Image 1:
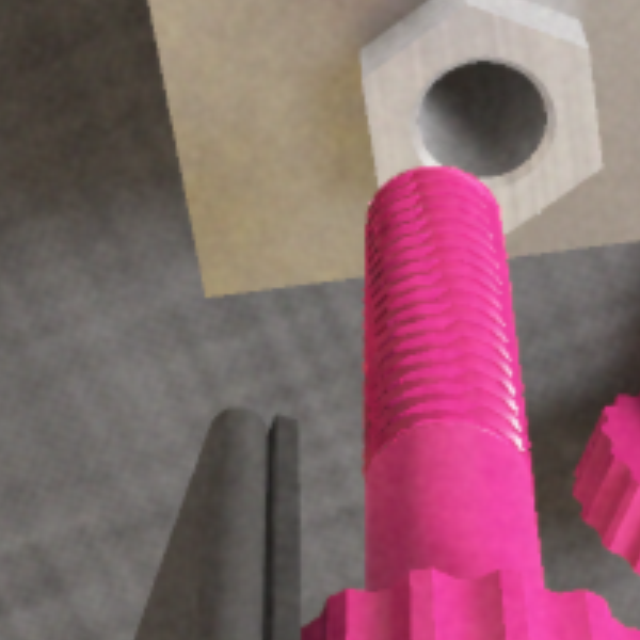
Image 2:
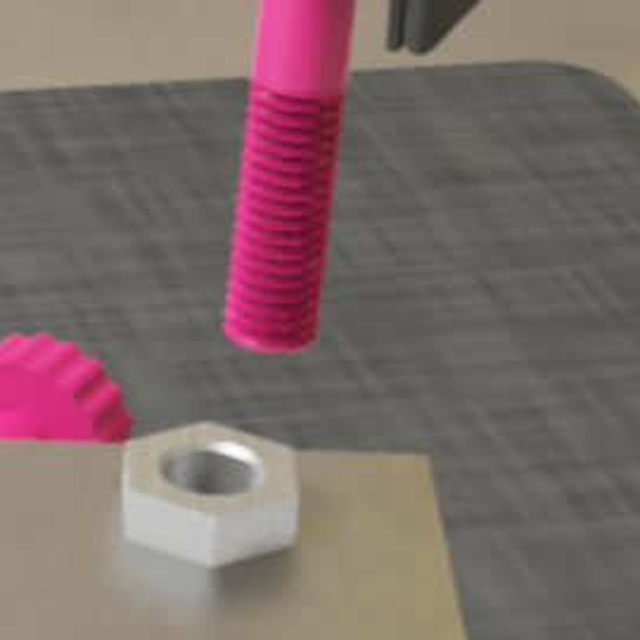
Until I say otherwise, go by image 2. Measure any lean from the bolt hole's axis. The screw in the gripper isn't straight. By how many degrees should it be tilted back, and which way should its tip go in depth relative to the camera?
5°, tip away from the camera
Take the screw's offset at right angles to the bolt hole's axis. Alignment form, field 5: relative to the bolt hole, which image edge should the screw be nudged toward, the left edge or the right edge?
Left edge
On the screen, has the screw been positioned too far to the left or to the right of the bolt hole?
It has been positioned too far to the right.
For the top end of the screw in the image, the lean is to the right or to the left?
right
